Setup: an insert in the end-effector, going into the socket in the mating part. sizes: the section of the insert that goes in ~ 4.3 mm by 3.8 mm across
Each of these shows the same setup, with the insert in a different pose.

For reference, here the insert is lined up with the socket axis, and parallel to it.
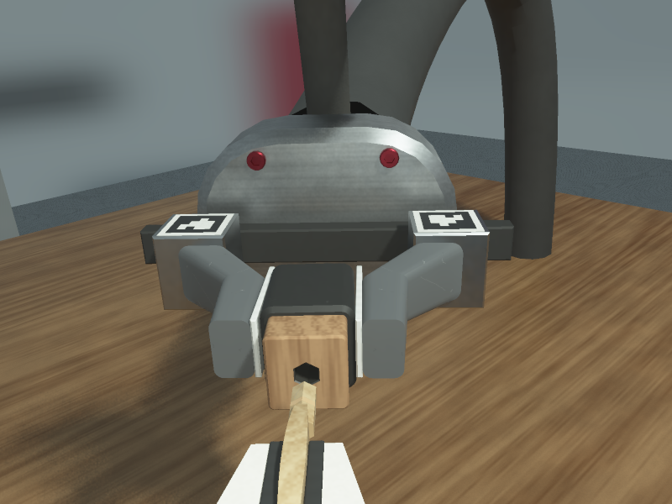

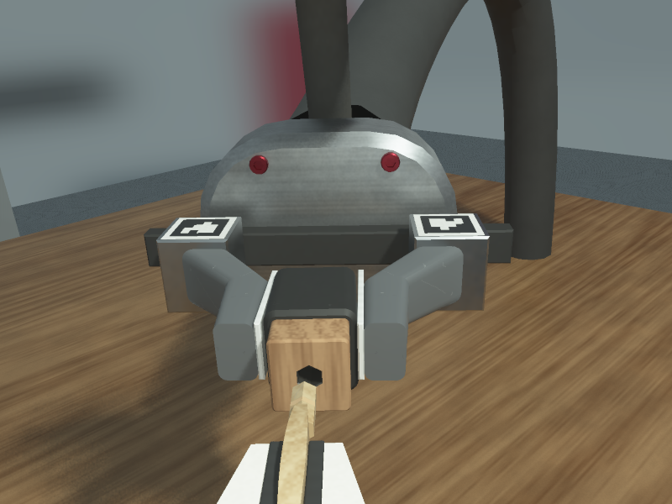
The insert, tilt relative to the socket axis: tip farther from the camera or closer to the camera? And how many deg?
0 degrees

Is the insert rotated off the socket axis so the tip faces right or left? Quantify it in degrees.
0 degrees

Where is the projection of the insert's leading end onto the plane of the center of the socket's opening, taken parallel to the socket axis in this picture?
(307, 370)

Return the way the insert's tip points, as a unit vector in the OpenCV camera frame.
[0.01, -0.38, 0.92]

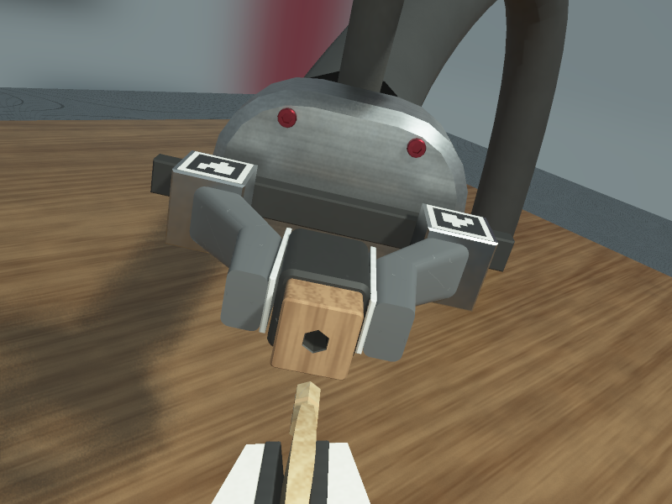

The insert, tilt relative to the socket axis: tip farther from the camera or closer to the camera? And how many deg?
3 degrees farther

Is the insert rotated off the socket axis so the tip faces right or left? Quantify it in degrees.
1 degree right

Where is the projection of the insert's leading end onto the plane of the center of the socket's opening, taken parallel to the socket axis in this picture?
(311, 356)

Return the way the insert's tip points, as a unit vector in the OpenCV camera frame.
[0.03, -0.39, 0.92]

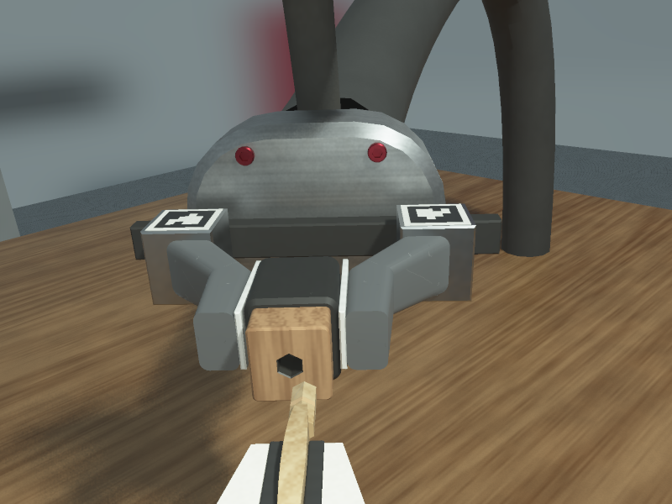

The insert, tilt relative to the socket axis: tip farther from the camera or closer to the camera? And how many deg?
0 degrees

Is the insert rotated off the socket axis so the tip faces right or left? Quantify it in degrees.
0 degrees

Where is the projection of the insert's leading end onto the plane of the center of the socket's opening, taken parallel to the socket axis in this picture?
(306, 371)

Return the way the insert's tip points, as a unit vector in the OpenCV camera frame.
[0.01, -0.38, 0.92]

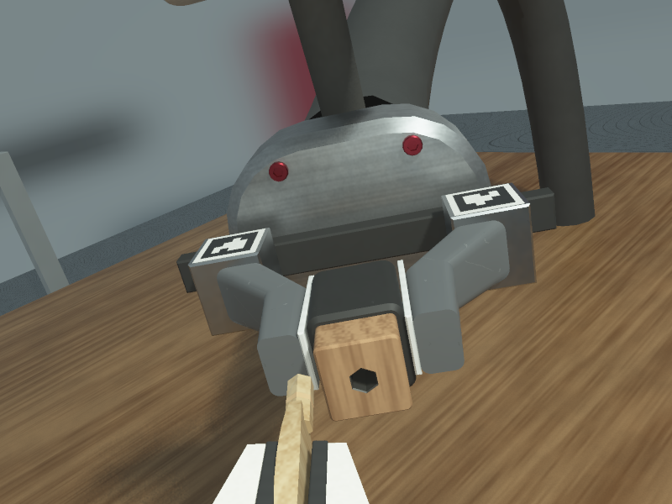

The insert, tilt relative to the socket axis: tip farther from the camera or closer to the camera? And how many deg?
8 degrees closer

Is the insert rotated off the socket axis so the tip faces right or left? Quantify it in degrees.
2 degrees left

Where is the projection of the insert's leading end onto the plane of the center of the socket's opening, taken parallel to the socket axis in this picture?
(301, 376)

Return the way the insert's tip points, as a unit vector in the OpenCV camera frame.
[-0.02, -0.51, 0.86]

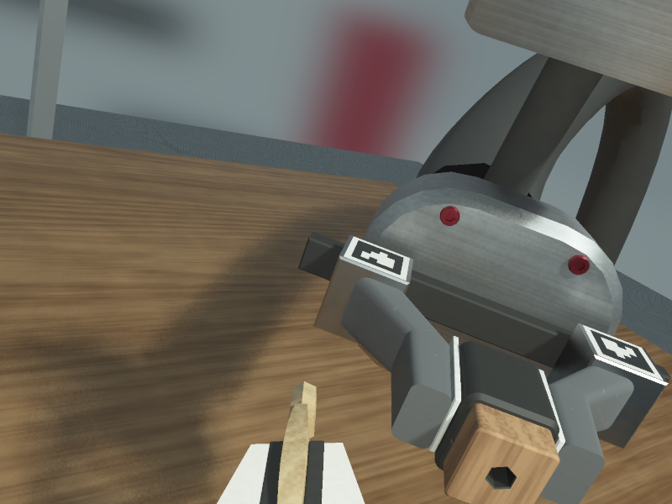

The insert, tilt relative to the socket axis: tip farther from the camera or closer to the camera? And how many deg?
3 degrees closer

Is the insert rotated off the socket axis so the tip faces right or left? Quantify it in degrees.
8 degrees left

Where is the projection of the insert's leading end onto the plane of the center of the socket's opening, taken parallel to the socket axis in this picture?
(305, 390)

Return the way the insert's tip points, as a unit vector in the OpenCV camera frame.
[0.01, -0.38, 0.92]
